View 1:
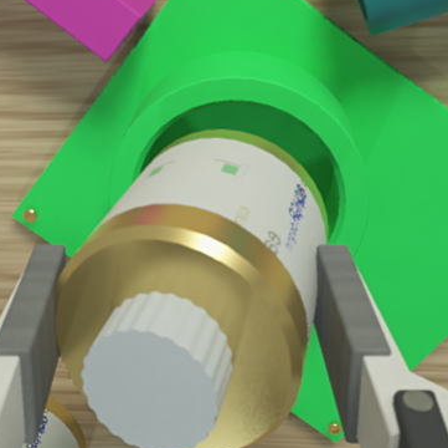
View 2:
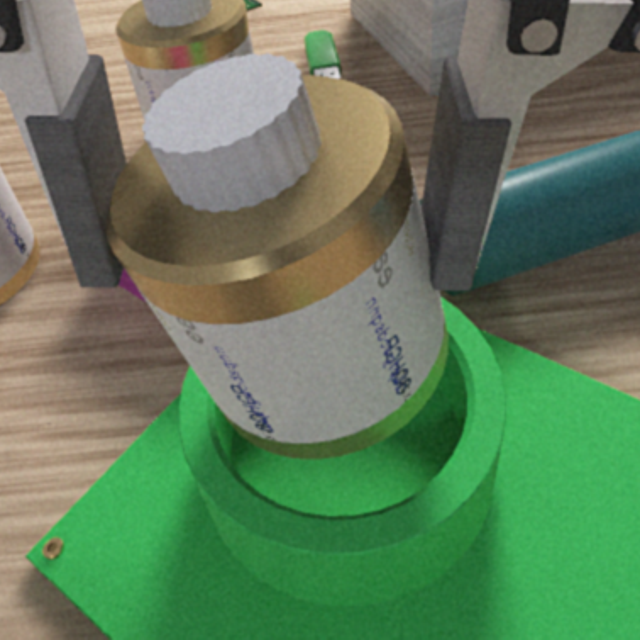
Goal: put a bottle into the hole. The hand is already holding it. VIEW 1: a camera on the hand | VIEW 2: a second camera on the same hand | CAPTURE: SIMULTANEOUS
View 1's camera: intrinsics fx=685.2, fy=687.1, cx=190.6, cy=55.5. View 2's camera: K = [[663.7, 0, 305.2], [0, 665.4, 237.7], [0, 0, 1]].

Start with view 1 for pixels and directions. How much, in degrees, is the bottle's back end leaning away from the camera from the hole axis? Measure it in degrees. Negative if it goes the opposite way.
1
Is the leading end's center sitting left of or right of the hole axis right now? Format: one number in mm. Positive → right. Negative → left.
-1
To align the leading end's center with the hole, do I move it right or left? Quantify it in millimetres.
Right, 1 mm
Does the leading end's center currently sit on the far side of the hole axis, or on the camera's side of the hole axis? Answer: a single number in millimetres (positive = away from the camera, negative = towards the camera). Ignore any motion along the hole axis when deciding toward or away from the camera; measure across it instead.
-1
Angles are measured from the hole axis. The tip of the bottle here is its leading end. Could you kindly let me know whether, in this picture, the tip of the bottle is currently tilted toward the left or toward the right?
The tip is tilted toward the right.
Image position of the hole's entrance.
(236, 202)
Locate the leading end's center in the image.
(230, 218)
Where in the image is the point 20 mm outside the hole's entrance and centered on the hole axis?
(233, 236)
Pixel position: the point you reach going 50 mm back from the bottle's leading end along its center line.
(178, 328)
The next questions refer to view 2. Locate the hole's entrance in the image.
(338, 387)
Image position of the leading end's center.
(329, 352)
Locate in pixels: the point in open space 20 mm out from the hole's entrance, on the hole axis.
(331, 335)
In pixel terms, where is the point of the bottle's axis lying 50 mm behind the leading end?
(259, 190)
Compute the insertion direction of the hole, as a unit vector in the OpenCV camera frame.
[0.11, 0.73, 0.68]
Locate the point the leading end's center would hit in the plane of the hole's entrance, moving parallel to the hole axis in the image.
(333, 383)
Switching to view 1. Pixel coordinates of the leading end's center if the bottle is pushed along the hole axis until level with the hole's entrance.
(232, 198)
